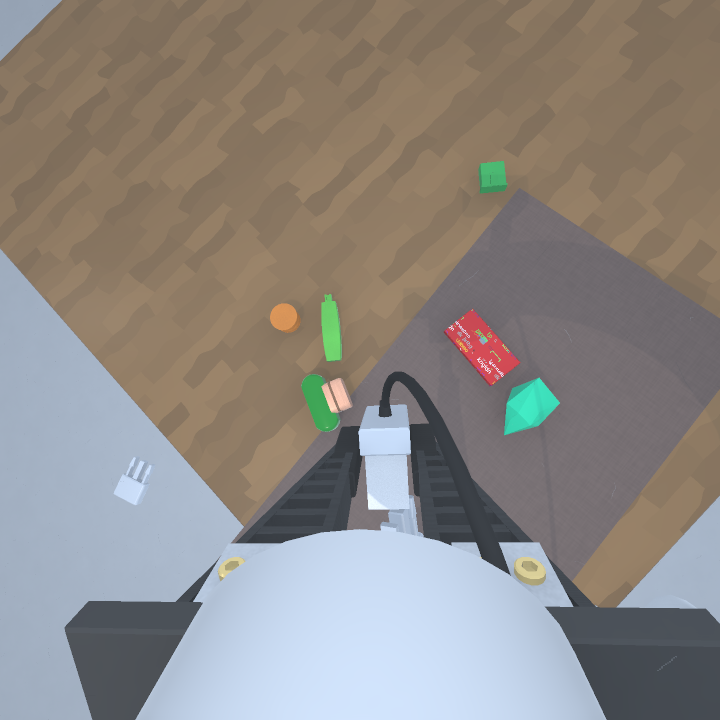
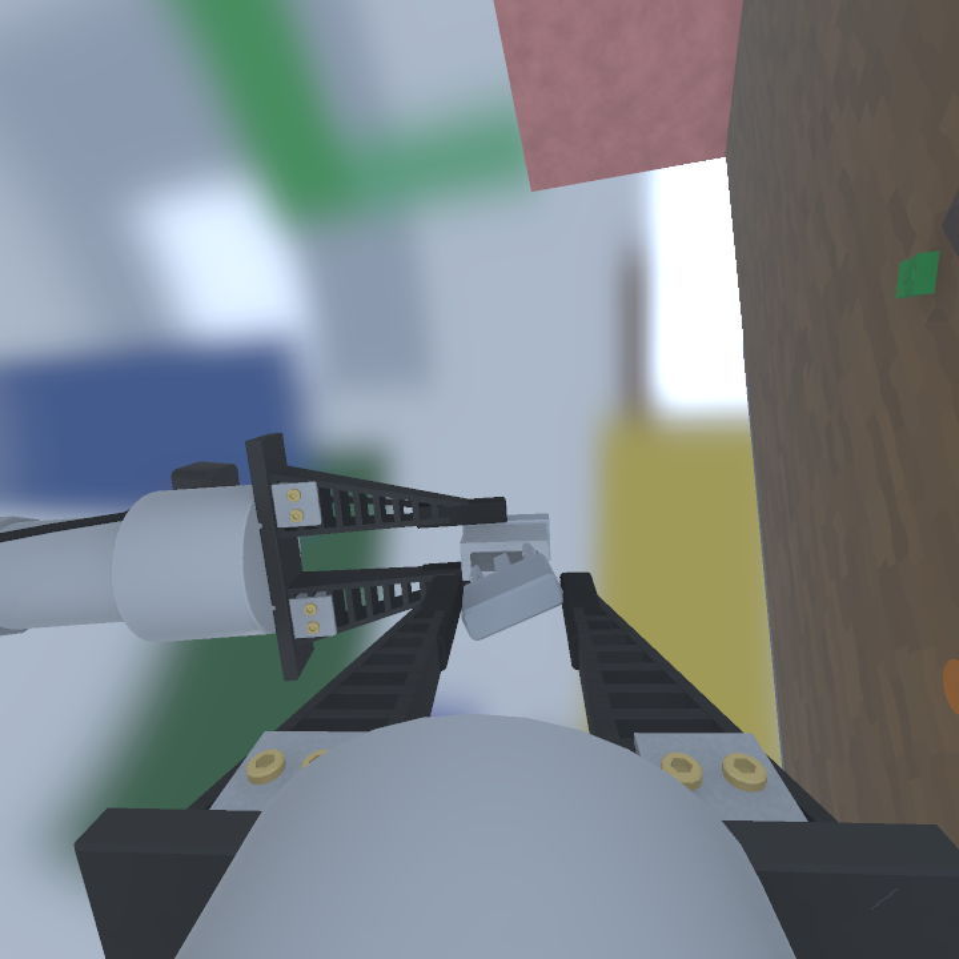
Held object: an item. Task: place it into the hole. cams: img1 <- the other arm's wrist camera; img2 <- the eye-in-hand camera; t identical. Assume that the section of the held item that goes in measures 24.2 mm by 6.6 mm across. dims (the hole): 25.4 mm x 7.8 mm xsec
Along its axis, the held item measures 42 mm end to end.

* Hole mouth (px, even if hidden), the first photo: (389, 488)
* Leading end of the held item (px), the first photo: (397, 509)
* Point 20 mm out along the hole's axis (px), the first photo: (392, 535)
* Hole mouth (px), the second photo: (504, 560)
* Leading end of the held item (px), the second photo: (503, 563)
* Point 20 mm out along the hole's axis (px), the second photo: (502, 583)
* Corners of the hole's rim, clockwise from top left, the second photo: (469, 552), (538, 549), (539, 569), (471, 571)
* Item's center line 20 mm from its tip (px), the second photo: (507, 582)
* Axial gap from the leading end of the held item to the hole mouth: 8.9 mm
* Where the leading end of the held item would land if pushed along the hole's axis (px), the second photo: (504, 553)
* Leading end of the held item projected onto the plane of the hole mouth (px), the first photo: (396, 488)

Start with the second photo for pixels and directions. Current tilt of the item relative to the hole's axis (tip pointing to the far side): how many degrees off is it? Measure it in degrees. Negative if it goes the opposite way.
5

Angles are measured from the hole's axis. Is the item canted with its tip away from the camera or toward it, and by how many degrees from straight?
Tip away from the camera, 5°

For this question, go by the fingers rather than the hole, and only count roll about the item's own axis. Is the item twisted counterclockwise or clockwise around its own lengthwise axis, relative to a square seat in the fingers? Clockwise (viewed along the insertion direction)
Counterclockwise

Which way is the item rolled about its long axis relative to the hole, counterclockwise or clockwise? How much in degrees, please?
Counterclockwise, 21 degrees

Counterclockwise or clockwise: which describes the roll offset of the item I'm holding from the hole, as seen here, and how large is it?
Counterclockwise, 21°.

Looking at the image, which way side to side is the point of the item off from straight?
Left

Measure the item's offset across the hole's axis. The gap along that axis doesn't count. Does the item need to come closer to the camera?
No.
